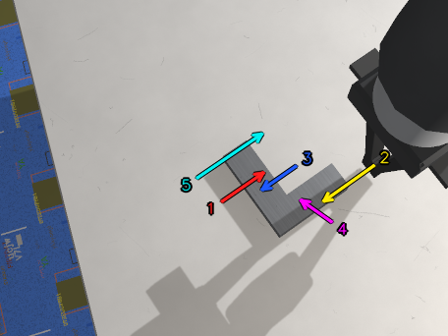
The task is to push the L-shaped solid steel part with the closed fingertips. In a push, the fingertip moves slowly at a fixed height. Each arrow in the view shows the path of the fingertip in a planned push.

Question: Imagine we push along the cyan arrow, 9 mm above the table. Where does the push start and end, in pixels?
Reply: From (197, 177) to (261, 133)

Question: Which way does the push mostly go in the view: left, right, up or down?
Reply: right

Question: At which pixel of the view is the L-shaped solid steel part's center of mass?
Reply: (282, 190)

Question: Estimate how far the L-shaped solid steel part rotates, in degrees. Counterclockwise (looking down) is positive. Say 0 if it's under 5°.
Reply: -38
